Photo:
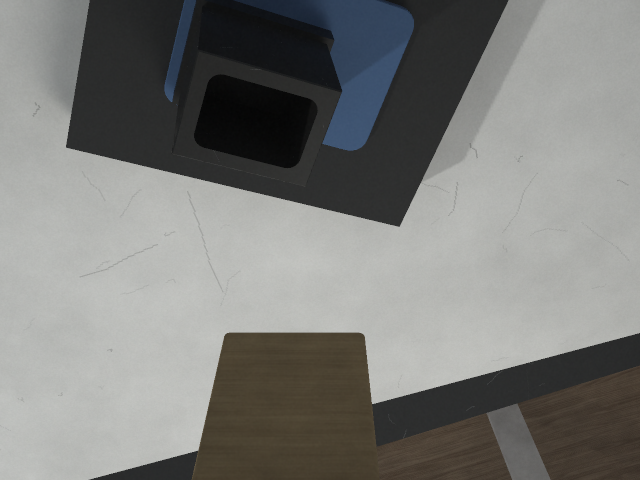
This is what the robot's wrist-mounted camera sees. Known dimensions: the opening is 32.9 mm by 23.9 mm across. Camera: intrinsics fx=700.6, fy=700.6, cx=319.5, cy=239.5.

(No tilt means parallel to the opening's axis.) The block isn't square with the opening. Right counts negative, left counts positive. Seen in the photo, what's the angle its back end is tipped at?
6°

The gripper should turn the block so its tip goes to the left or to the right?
So the tip goes to the left.

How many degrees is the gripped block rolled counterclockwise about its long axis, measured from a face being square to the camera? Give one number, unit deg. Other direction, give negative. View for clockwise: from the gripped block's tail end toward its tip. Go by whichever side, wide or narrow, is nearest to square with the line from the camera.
3

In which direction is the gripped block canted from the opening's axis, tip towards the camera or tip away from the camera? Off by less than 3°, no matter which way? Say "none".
away

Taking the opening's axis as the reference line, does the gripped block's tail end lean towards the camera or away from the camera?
towards

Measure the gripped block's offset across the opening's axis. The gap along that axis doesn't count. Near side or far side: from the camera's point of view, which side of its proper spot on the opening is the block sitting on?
Far side

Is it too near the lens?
No

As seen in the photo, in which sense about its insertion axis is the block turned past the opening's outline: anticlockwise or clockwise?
anticlockwise

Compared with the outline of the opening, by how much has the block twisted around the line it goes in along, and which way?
Anticlockwise, 19°.

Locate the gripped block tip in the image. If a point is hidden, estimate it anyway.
(295, 369)

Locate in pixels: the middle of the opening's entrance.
(255, 123)

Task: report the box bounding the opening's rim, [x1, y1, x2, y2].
[191, 70, 321, 170]

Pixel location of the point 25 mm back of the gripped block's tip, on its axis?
(290, 458)

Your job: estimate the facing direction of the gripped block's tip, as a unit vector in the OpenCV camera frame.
[0.00, -0.42, 0.91]

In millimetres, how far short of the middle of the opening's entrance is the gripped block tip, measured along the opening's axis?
90.7 mm

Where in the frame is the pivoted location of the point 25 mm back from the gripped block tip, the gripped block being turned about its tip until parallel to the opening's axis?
(306, 476)

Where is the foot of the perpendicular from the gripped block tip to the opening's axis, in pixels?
(270, 333)

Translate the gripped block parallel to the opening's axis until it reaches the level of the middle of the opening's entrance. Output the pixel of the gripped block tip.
(272, 153)
